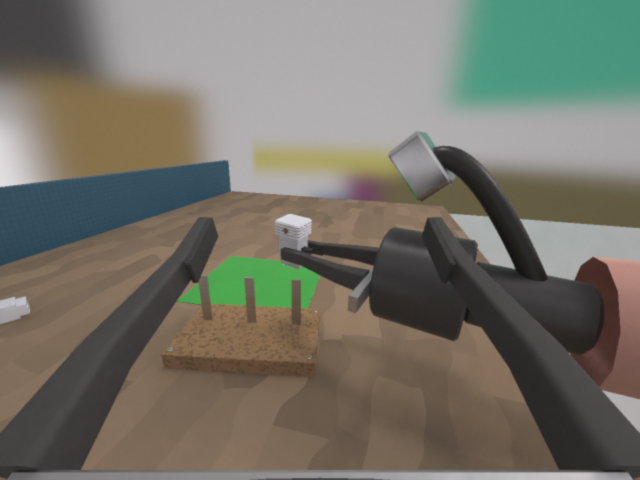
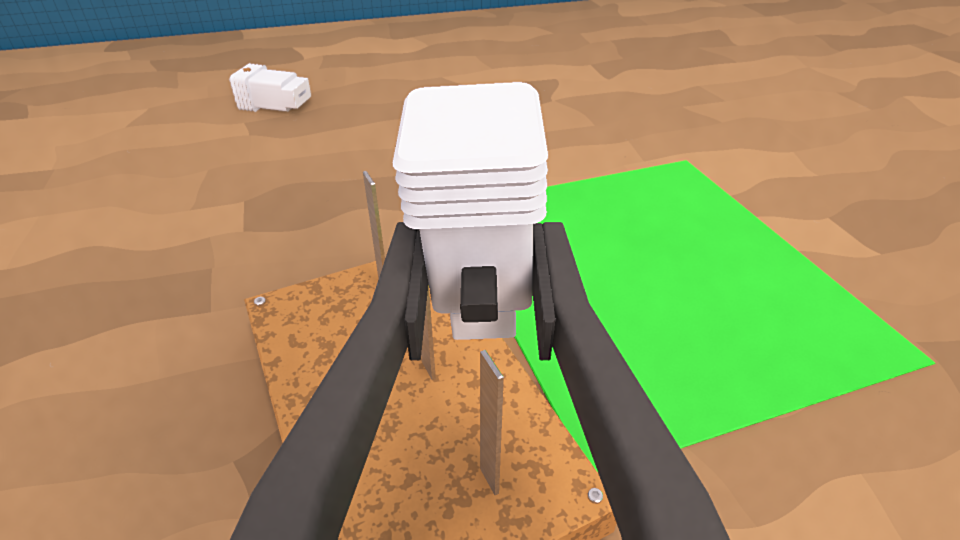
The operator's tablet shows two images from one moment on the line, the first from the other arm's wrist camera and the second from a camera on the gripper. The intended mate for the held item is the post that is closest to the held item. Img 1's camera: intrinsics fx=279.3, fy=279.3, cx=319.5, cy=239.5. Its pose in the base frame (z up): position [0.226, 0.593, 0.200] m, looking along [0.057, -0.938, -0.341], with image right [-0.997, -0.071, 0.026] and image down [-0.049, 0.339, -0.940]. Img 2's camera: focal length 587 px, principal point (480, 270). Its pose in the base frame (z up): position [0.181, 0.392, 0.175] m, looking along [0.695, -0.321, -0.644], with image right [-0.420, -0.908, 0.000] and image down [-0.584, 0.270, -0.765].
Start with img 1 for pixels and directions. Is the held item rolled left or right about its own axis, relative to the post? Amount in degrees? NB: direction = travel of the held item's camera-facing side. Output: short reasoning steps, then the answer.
Across its bottom, its midline runs from (283, 260) to (302, 266)
Matched to the post, that would run from (282, 262) to (304, 264)
So it's rolled about 26° left
Answer: Left, 26°
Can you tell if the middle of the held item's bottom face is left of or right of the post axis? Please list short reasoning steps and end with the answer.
Bottom at (293, 263), post at (296, 279)
Gap along the axis ≈ 17.5 mm
Pushed straight on, it lands at (293, 279)
Its miss has a component of 3.1 px left
Scale that way ≈ 1.02 px/mm
Offset = 3.1 / 1.02 = 3.0 mm
Answer: Left
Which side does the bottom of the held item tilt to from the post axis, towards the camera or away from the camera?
Away
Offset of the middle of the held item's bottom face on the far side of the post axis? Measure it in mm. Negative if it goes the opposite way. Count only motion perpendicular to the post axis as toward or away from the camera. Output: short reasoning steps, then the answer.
Img 1: bottom at (293, 263), post at (296, 279)
Img 2: bottom at (484, 302), post at (491, 363)
Let g be the gap along the axis, d the offset away from img 1's camera, and s the offset to the right in img 1
s ≈ -3.0 mm
In img 1 it looks 15.3 mm out along the axis: 0.88 g + 0.47 d = 15.3
In img 2 it looks -1.9 mm across the axis (right is positive): 0.81 d + 0.58 s = -1.9
Solving: g = 17.5 mm, d = -0.2 mm
Answer: -0.2
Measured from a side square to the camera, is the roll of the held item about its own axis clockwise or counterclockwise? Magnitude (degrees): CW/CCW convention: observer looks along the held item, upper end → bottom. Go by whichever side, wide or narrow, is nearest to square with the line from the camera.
Clockwise, 34°
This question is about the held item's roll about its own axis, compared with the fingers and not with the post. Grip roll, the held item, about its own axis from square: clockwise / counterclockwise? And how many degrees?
0°
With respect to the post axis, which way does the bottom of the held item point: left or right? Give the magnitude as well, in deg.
Left, 1°
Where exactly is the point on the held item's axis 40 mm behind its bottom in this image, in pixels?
(293, 224)
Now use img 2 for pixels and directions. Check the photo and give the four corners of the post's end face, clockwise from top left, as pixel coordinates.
(480, 350), (485, 348), (503, 376), (498, 378)
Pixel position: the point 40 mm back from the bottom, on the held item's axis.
(471, 143)
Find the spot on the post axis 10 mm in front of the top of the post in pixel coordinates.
(492, 333)
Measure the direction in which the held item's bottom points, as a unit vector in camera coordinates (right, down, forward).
[0.06, 0.72, 0.69]
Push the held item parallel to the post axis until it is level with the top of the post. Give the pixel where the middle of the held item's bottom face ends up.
(483, 355)
